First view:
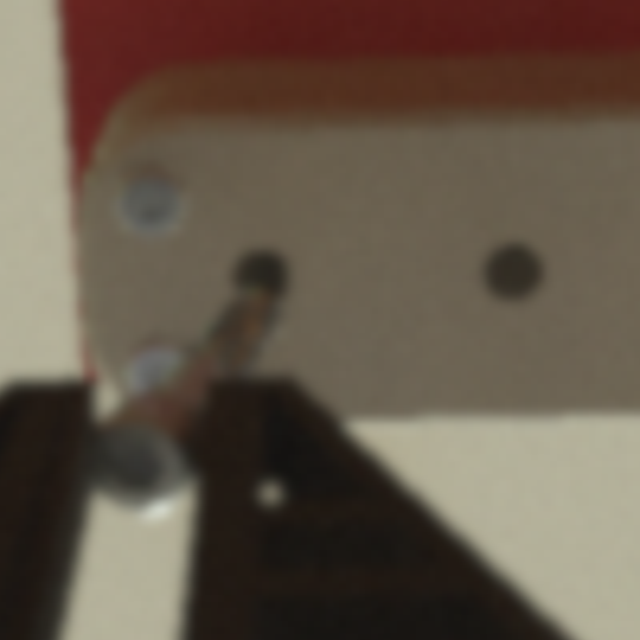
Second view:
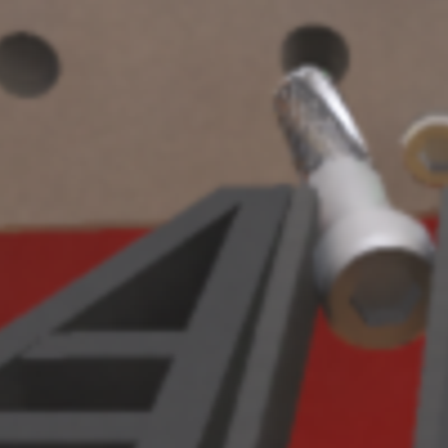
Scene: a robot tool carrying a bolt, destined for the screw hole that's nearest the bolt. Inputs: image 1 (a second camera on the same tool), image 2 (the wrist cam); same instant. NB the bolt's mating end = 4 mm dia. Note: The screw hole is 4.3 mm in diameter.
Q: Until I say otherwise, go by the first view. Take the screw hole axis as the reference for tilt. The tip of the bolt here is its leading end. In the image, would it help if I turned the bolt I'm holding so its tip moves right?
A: No

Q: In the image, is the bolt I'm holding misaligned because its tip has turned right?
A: Yes

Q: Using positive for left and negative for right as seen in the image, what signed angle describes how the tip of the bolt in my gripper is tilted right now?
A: -14°
